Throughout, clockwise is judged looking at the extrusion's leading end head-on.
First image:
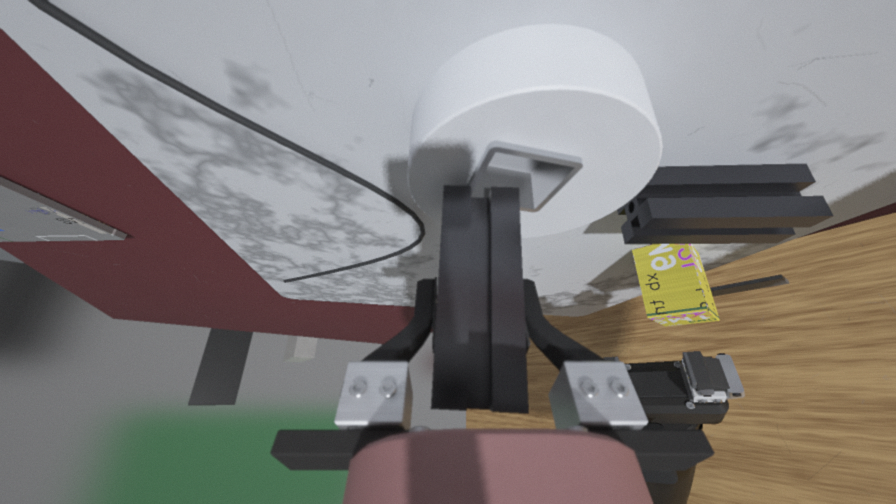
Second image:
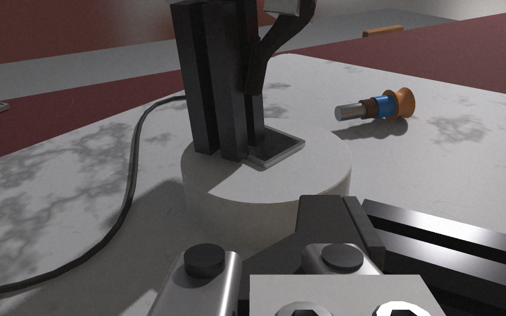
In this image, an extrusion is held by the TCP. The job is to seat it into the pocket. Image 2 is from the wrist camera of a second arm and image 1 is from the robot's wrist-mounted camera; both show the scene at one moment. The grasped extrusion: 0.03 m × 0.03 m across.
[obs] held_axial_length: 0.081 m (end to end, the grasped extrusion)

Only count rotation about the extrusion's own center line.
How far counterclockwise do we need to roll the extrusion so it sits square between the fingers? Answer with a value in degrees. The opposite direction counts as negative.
1
